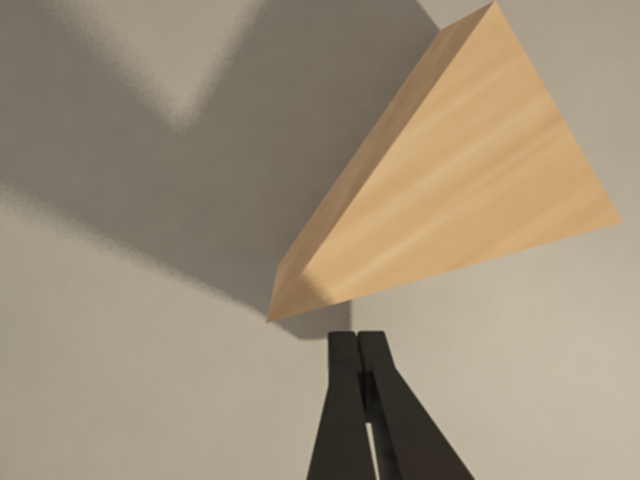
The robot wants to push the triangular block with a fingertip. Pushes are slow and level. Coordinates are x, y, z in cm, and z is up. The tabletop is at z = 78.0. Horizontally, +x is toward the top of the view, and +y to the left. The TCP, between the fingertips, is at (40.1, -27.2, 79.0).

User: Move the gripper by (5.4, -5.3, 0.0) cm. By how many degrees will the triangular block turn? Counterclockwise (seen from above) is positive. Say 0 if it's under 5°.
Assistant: 22
